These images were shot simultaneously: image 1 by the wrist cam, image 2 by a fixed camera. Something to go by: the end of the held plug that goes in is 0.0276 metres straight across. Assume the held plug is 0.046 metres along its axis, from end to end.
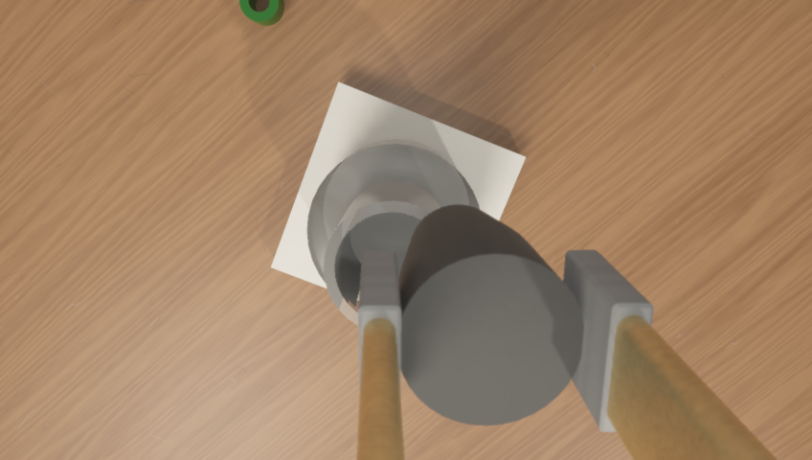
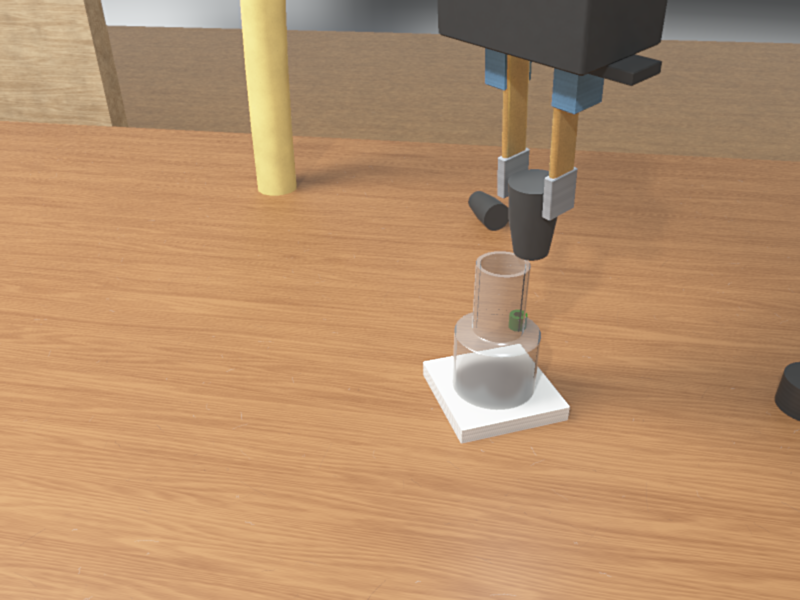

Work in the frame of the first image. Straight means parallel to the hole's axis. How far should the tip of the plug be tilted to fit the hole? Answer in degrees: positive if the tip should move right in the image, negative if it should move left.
+2.3°

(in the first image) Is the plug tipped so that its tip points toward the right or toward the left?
Its tip points toward the left.

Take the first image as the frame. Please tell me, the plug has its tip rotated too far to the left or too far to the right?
Too far to the left.

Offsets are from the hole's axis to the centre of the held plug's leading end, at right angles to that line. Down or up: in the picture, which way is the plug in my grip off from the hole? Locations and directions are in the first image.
up

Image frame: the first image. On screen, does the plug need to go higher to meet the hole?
No

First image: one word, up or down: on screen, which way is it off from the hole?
up

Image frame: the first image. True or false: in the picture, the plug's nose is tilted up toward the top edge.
True

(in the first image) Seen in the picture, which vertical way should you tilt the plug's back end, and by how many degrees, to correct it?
Up, 6.5°

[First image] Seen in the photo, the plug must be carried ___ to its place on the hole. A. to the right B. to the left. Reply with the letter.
B
